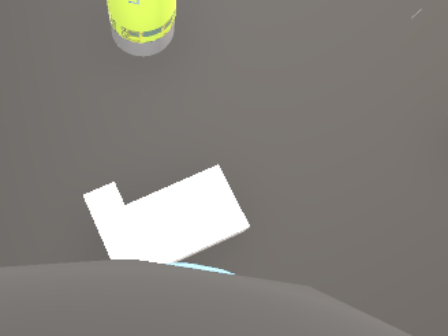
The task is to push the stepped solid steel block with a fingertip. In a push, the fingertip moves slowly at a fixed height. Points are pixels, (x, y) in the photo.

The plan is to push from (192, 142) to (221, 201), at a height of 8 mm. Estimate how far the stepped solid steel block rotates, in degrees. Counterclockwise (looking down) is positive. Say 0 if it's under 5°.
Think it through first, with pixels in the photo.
In the photo, it goes mostly down.
The center of mass is at (153, 229).
The push's line passes right of the center of mass.
Pushing down, right of the center of mass, turns it clockwise.
Answer: -30
